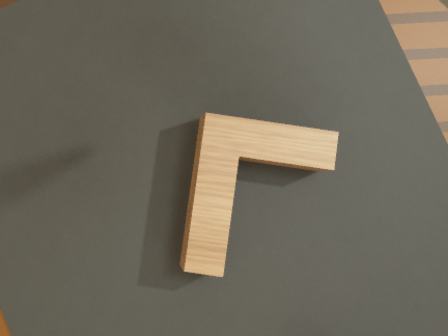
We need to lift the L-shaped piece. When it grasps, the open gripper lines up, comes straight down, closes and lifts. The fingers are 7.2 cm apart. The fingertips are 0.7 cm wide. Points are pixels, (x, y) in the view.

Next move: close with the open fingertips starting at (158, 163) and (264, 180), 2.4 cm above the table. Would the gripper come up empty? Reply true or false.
false
